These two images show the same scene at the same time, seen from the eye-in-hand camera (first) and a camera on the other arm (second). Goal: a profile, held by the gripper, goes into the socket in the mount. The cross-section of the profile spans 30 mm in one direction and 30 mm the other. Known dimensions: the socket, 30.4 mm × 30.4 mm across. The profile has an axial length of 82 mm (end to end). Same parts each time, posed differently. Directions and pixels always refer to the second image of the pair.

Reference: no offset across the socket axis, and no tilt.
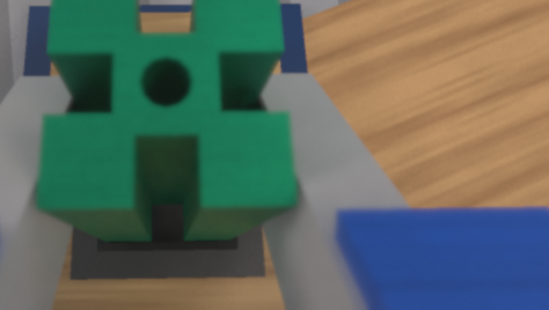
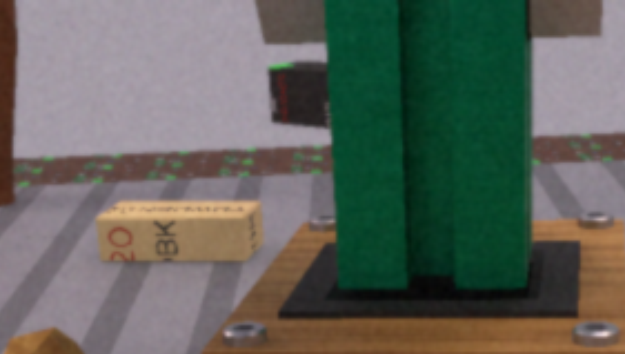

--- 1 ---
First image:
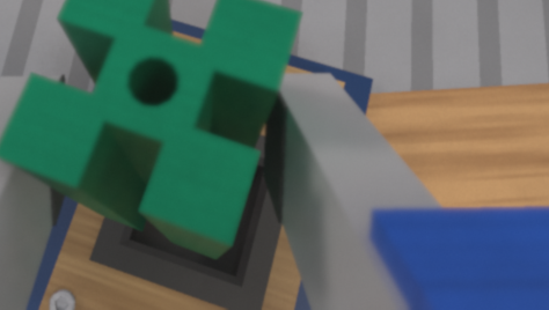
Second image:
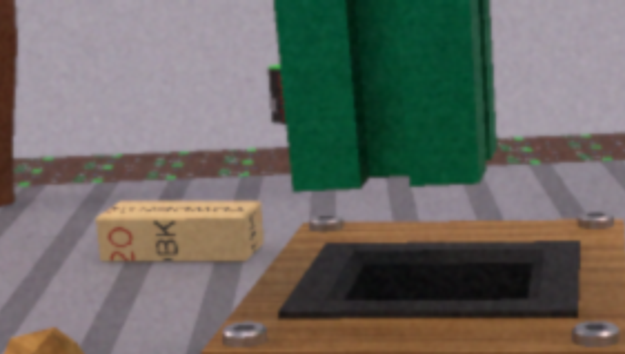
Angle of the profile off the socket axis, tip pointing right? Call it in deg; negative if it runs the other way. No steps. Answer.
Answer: 2
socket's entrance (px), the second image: (440, 273)
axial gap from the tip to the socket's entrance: 17.1 mm

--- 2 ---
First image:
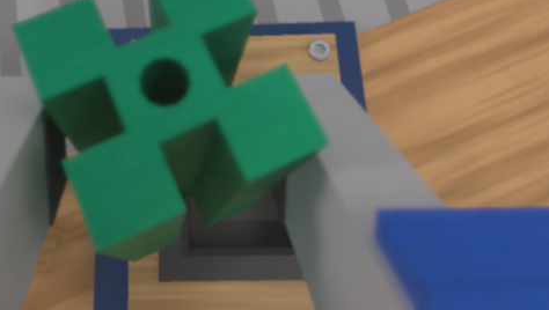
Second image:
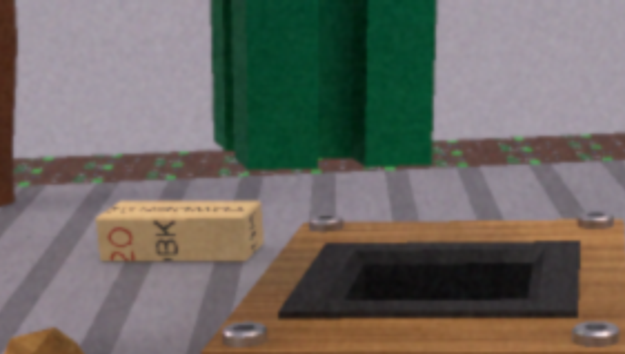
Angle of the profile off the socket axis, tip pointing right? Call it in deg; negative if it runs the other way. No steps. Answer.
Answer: -3
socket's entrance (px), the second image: (440, 273)
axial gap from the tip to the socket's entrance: 20.2 mm
